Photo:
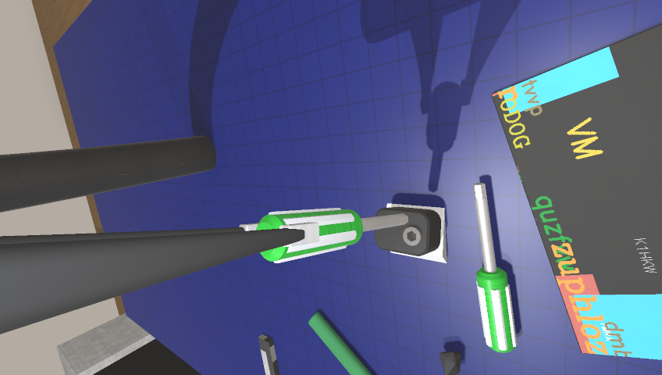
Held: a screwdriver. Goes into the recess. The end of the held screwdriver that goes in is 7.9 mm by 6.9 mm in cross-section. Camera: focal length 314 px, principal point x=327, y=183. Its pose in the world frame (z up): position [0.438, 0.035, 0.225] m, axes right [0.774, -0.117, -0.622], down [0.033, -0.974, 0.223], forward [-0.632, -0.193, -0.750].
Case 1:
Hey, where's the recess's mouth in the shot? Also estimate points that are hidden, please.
x=411, y=236

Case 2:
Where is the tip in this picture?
x=404, y=219

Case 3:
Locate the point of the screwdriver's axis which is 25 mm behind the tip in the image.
x=386, y=221

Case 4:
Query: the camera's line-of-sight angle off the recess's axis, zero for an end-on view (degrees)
25 degrees

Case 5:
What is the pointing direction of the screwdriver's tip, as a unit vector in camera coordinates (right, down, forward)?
[0.65, 0.02, 0.76]

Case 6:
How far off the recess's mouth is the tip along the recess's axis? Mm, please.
13.8 mm

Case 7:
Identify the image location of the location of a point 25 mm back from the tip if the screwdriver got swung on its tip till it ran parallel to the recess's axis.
x=387, y=221

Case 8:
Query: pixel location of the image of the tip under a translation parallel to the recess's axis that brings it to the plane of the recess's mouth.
x=412, y=217

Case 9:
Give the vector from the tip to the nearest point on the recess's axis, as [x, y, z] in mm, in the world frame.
[-0.1, -13.6, 3.4]

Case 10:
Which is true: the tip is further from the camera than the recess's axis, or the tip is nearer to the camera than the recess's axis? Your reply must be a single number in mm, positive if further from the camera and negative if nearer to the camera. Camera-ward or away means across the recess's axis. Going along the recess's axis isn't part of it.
-4.3

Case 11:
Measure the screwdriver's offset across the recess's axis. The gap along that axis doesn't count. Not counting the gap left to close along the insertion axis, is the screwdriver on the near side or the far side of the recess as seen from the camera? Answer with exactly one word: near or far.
near

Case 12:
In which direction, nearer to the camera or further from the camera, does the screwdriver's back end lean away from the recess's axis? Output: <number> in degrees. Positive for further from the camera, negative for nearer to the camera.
+1

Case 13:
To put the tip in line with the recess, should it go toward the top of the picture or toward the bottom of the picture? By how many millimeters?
down, 13.3 mm

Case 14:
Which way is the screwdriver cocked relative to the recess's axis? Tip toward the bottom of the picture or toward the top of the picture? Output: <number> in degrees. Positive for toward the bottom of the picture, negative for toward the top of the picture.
0

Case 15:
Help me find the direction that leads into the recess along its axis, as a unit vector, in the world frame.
[0.00, -0.24, -0.97]

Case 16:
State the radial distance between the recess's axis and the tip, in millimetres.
14.0 mm
